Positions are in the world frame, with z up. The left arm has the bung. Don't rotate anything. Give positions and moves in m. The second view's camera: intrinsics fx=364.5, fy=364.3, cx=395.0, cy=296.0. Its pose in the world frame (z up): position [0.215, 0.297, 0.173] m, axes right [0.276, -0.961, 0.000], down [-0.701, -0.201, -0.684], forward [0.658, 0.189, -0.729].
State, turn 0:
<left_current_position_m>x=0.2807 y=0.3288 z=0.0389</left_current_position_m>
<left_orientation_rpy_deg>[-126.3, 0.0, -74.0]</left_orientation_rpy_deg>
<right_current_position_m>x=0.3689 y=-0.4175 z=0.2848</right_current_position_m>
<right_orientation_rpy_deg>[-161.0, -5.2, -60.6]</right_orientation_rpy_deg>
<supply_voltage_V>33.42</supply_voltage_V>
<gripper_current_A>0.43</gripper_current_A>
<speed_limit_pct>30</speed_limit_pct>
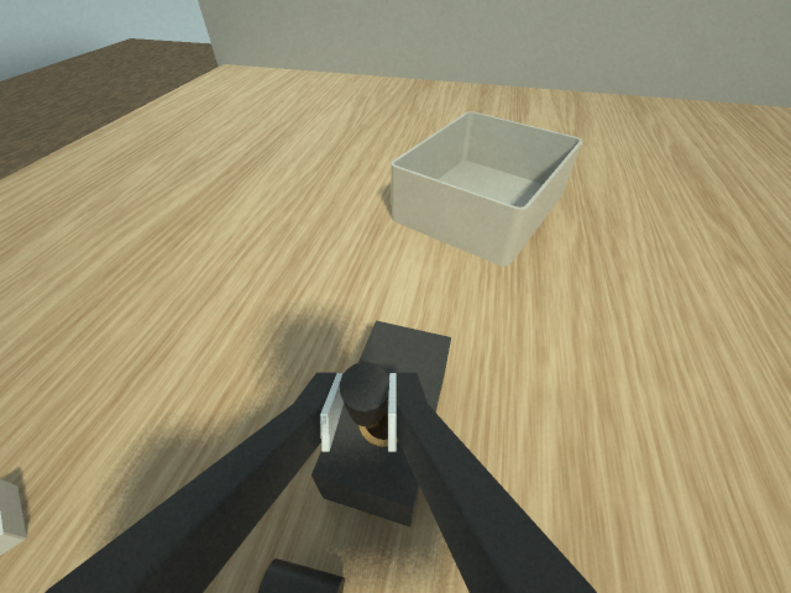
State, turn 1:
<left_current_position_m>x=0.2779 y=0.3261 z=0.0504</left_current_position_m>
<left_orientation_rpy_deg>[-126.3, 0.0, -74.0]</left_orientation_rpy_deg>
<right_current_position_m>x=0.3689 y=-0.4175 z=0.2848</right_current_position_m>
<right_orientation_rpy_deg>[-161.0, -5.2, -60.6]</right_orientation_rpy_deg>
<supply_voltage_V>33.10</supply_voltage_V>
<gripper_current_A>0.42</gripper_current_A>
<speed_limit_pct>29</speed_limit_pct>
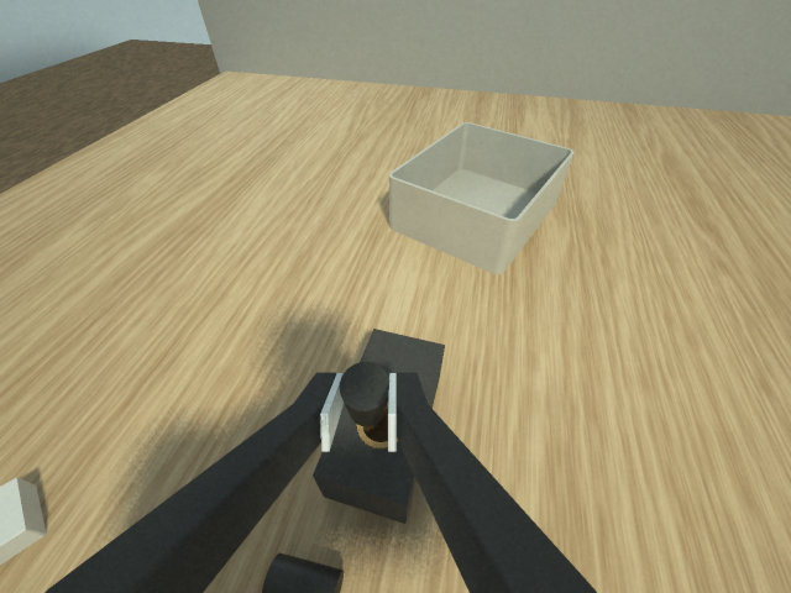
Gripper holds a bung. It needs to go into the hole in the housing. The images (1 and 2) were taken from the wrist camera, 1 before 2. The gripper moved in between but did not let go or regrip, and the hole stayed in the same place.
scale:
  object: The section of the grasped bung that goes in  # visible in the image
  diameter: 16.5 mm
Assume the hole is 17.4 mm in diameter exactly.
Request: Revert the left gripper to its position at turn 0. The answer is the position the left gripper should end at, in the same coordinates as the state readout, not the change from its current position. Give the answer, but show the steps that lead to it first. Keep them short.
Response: Now at x=0.2779 y=0.3261 z=0.0504
Move by x=0.0028 y=0.0027 z=-0.0115
x: 0.2779 + 0.0028 = 0.2807
y: 0.3261 + 0.0027 = 0.3288
z: 0.0504 - 0.0115 = 0.0389
=> x=0.2807 y=0.3288 z=0.0389
